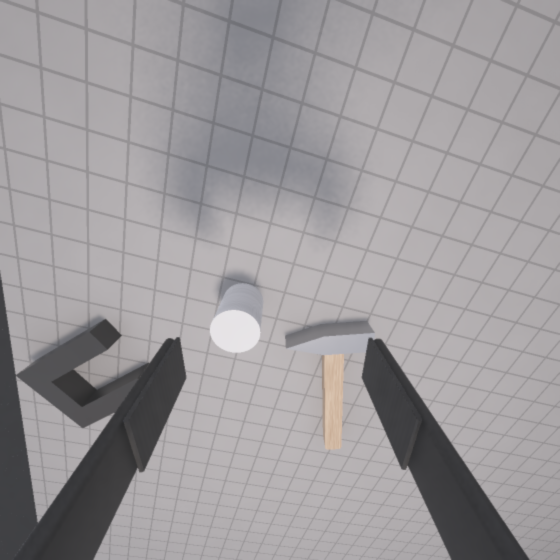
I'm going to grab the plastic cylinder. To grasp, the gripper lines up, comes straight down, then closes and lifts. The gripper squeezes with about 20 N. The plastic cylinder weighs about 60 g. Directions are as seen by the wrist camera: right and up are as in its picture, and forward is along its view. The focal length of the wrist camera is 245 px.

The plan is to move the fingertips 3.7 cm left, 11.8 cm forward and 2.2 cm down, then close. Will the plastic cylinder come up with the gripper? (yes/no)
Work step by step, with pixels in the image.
Open fingertips: (194, 340) and (281, 341)
Their height above the table: 2.9 cm
Way in: clear.
The fingers overlap it by 2.5 cm from their tips.
They only catch its edge, so the first finger pushes it aside.
Answer: no

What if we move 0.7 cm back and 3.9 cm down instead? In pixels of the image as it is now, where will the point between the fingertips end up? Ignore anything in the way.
(274, 456)

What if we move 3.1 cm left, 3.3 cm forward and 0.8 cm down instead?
(223, 353)
